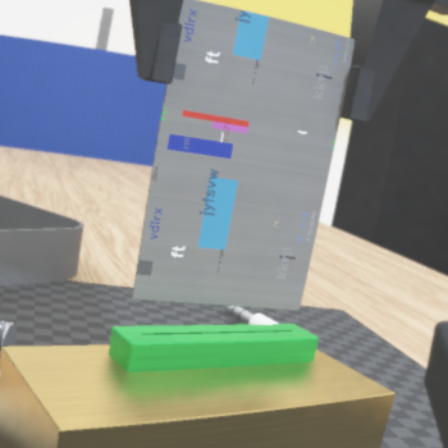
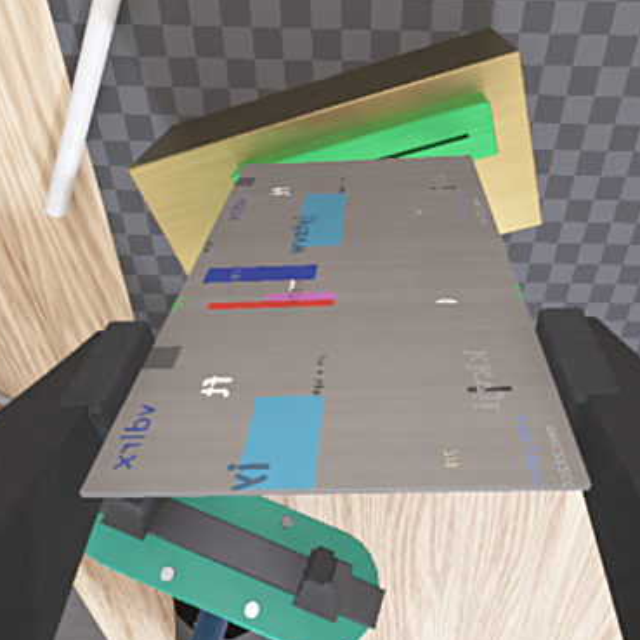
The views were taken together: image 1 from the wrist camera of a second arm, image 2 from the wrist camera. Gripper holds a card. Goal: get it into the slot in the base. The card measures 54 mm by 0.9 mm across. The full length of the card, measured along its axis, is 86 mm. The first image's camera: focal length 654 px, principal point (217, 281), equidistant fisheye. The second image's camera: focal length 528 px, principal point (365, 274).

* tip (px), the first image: (219, 304)
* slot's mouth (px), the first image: (222, 332)
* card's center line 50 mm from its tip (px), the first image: (250, 140)
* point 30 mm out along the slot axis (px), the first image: (241, 234)
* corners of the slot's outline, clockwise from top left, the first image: (144, 333), (288, 330), (290, 331), (146, 334)
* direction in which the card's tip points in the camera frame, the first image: [-0.18, 0.95, 0.26]
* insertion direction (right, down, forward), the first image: [-0.18, 0.96, 0.22]
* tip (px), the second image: (356, 161)
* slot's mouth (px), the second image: (362, 165)
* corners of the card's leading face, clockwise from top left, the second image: (250, 164), (465, 154), (465, 158), (250, 167)
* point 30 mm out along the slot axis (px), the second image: (360, 219)
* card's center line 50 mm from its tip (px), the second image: (346, 287)
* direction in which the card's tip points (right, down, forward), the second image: [0.02, -0.58, 0.82]
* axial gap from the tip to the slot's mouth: 7.4 mm
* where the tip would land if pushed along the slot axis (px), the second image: (357, 150)
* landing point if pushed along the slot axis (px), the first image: (215, 328)
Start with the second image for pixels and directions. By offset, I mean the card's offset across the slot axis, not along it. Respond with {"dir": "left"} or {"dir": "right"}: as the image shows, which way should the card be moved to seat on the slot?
{"dir": "right"}
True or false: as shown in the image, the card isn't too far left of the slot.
False
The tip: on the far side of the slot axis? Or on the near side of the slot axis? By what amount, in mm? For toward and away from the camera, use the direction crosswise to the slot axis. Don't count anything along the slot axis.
near side, 3.7 mm
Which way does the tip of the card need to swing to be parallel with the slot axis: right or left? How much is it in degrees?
left, 0.5 deg
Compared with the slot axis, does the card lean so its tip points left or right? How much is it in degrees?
right, 0.5 deg
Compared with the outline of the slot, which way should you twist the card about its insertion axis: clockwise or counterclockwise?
Twist it counterclockwise.
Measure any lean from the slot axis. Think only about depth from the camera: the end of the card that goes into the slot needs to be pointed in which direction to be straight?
Away from the camera
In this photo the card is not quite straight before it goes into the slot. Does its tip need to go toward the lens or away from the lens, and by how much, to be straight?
Away from the lens, 2.5°
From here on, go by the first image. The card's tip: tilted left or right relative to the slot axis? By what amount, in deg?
left, 0.2 deg
